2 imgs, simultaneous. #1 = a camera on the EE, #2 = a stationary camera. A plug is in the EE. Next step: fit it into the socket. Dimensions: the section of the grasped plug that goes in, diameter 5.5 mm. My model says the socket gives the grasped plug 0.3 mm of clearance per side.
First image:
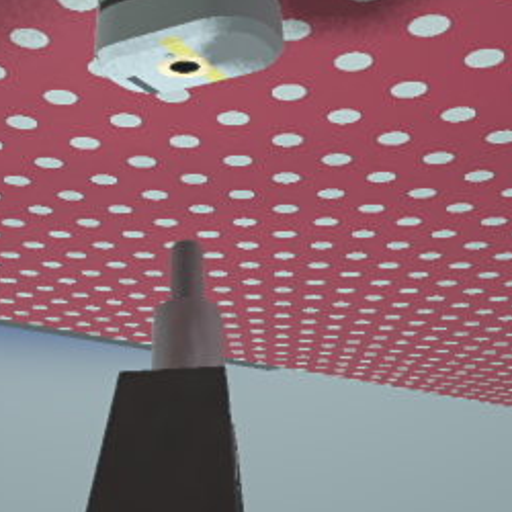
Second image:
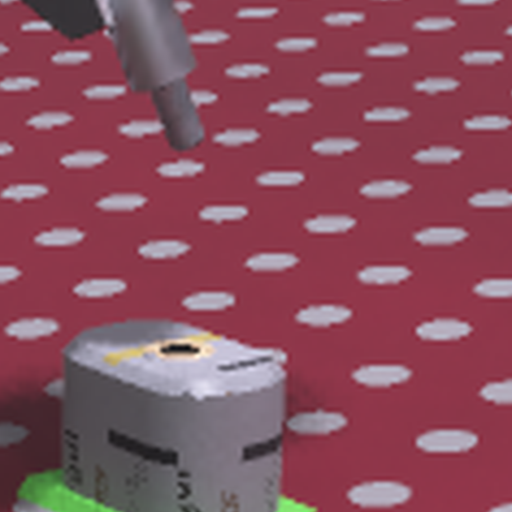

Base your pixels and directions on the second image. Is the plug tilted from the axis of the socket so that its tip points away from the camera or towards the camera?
Away
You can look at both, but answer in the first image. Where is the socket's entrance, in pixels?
[184, 66]
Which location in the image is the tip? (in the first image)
[186, 245]
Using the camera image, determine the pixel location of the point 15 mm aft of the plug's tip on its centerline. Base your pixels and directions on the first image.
[187, 344]
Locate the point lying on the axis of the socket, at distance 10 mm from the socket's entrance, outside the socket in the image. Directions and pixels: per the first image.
[185, 118]
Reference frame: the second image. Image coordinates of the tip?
[189, 145]
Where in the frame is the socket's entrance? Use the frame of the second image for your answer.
[179, 350]
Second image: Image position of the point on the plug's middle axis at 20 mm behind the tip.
[142, 18]
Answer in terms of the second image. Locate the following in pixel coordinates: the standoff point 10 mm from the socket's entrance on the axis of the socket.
[181, 285]
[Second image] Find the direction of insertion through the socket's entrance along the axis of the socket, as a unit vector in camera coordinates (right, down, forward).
[0.01, 0.88, 0.48]
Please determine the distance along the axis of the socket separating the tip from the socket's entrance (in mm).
31.0 mm
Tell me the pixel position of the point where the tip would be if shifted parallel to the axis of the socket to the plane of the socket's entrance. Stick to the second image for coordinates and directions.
[184, 350]
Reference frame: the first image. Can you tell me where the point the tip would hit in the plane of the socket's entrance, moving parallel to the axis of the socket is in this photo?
[183, 68]
